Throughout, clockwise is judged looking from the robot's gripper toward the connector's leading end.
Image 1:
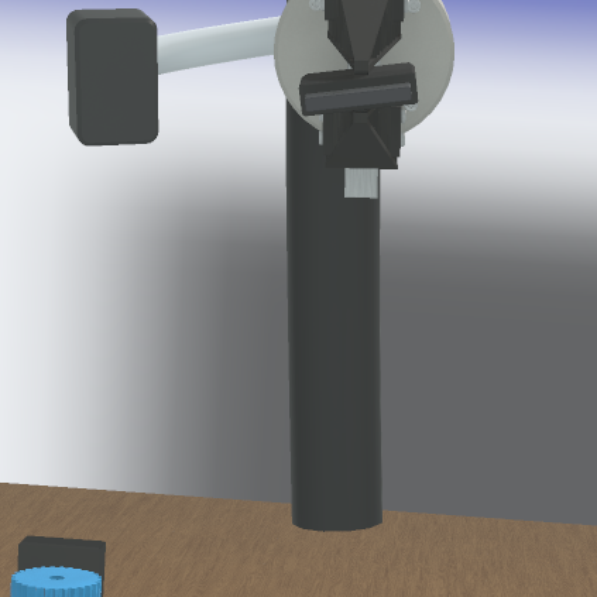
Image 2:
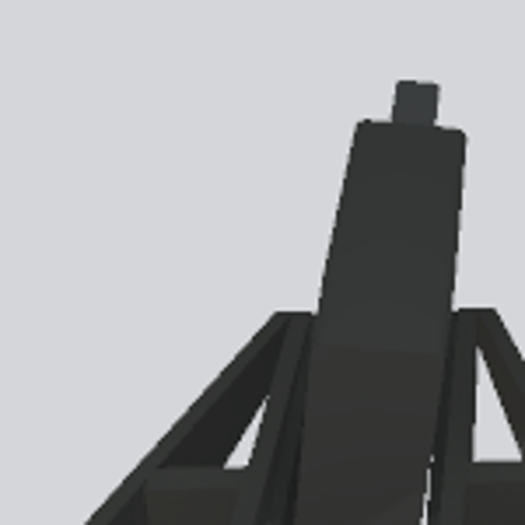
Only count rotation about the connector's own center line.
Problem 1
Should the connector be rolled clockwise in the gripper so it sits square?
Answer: no
